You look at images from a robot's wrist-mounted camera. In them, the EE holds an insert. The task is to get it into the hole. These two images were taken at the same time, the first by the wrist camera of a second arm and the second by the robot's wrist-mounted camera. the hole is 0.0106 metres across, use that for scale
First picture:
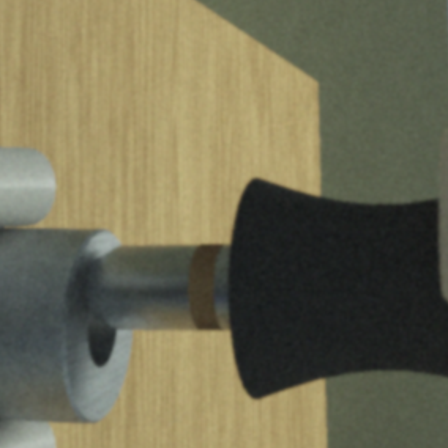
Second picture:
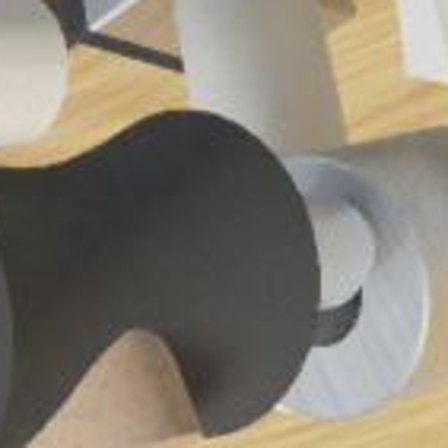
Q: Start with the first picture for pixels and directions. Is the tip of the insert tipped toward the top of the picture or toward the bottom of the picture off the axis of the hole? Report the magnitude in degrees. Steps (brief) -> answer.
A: Tip at [100, 287]
30 mm back along its center line: [340, 286]
If it were straight, that would be at [343, 292]
The difference has a component of 5.1 px toward the top of the picture
At about 8.57 px/mm, that's 5.1 / 8.57 = 0.6 mm
Its rear end leans asin(0.6 / 30) = 1° that way, so its tip points toward the bottom of the picture
Answer: Down, 1°

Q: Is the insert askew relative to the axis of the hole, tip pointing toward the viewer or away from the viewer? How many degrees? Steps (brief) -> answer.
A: Tip at [100, 287]
30 mm back along its center line: [340, 286]
If it were straight, that would be at [343, 292]
The difference has a component of 1.8 px toward the viewer
At about 0.9 px/mm, that's 1.8 / 0.9 = 2.0 mm
Its rear end leans asin(2.0 / 30) = 4° that way, so its tip points away from the viewer
Answer: Away, 4°

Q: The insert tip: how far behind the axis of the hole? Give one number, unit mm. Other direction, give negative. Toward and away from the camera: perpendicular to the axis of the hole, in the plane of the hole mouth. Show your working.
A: The first picture: tip at [100, 287], hole at [103, 324]
The second picture: tip at [339, 246], hole at [313, 289]
Let g be the gap along the axis, d the offset away from the first picture's camera, and s the offset downward in the first picture
s ≈ -4.6 mm
In the first picture it looks -0.6 mm out along the axis: 0.94 g + 0.35 d + 0.01 s = -0.6
In the second picture it looks -2.9 mm across the axis (down is positive): 1.0 d + 0.02 s = -2.9
Solving: g = 0.5 mm, d = -2.8 mm
Answer: -2.8
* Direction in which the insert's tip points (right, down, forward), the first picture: [-0.98, 0.03, 0.21]
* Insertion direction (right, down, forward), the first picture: [-0.99, 0.00, 0.15]
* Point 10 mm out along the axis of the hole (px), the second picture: [243, 312]
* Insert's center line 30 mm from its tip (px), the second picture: [100, 288]
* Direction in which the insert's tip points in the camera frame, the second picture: [0.51, 0.00, 0.86]
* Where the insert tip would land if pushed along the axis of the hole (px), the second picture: [342, 245]
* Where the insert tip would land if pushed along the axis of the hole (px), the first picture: [97, 287]
